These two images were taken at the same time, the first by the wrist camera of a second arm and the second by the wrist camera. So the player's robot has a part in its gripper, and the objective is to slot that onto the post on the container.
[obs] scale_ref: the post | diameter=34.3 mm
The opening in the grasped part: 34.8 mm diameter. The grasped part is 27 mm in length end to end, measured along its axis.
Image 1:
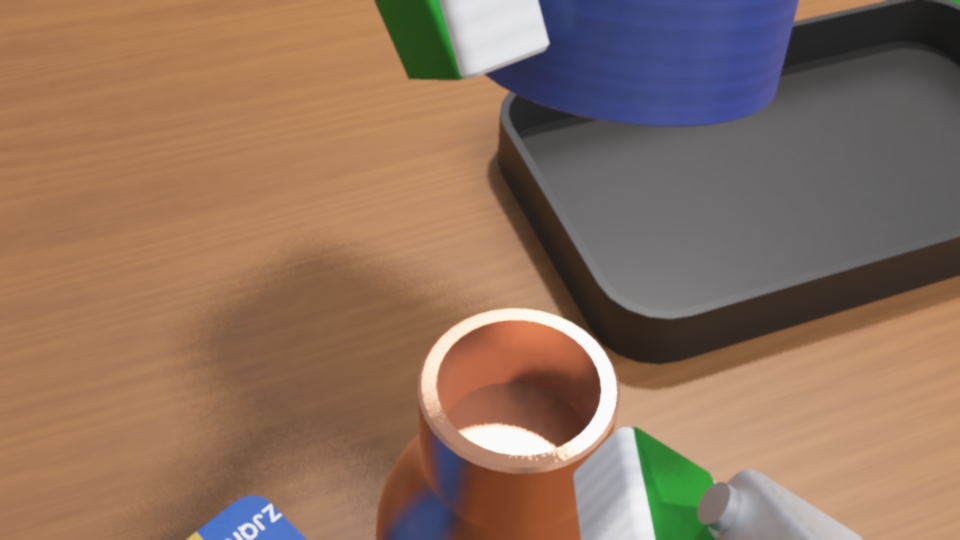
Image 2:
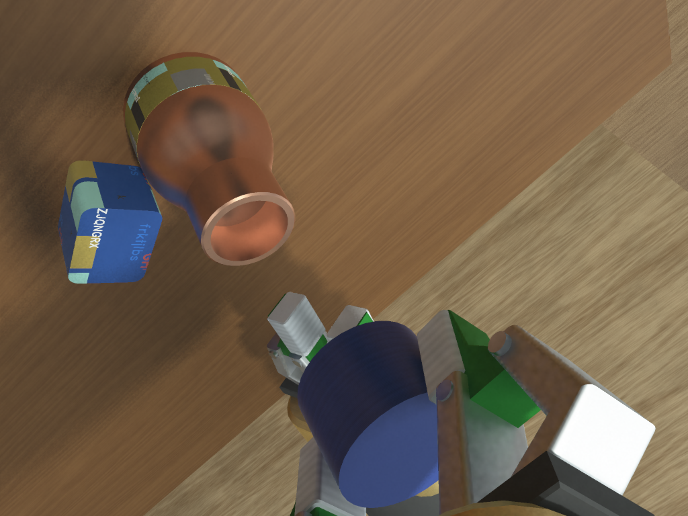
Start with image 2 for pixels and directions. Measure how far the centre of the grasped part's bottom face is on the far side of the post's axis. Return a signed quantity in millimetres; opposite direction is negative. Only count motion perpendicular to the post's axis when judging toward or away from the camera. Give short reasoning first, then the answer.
Image 2: leading end at (361, 376), post at (250, 232)
Image 1: leading end at (621, 63), post at (519, 383)
Let g be the gap along the axis, d the offset away from image 2's camera, and s the offset to the right in image 2
s ≈ 9.1 mm
In image 2 it looks 49.2 mm out along the axis: 0.75 g + 0.67 d - 0.02 s = 49.2
In image 1 it looks 40.4 mm out along the axis: 0.59 g - 0.81 d + 0.03 s = 40.4
Solving: g = 66.7 mm, d = -1.0 mm
Answer: -1.0

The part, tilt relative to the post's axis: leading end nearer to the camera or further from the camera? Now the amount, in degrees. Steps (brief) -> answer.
If it were straight, the part would be seen about 67° from end-on
It's seen about 51° from end-on
Its tail end leans 67 - 51 = 16° nearer to the camera, so its leading end points further from the camera
Answer: Further, 16°
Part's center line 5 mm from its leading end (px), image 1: (627, 24)
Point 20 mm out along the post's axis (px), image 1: (525, 307)
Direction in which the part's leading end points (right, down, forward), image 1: [-0.09, 0.85, 0.53]
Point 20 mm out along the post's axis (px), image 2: (271, 273)
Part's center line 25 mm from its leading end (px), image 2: (406, 444)
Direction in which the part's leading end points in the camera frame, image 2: [-0.41, -0.49, 0.77]
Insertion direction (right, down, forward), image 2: [-0.44, -0.70, 0.57]
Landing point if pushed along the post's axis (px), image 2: (272, 218)
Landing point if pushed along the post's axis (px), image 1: (572, 383)
